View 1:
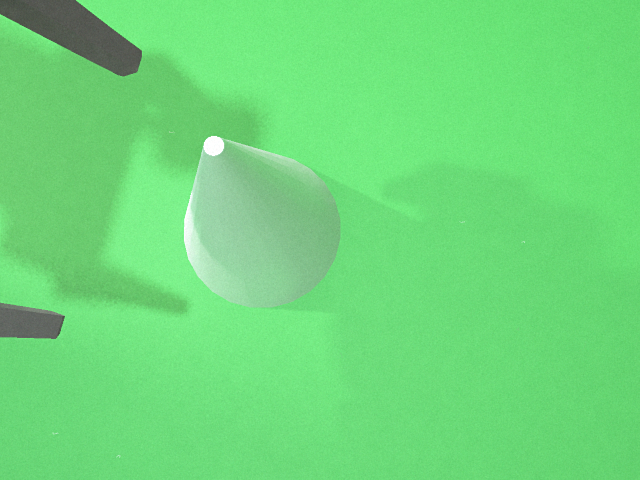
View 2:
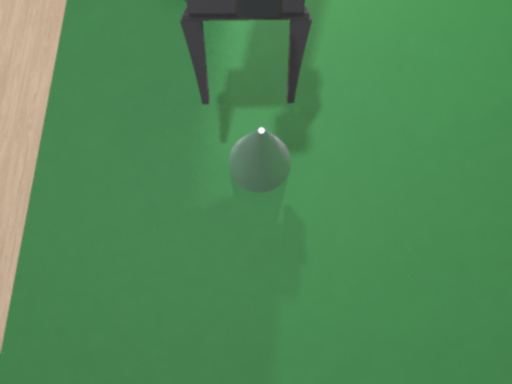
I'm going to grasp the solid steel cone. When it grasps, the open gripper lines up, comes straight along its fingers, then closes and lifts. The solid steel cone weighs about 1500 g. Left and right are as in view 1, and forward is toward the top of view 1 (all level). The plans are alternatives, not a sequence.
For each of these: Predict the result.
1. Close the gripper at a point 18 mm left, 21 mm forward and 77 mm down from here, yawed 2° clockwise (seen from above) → The fingers miss it, and close on air.
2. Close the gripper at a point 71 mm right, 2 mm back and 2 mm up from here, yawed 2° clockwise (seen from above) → It slips out of the fingers as they lift.
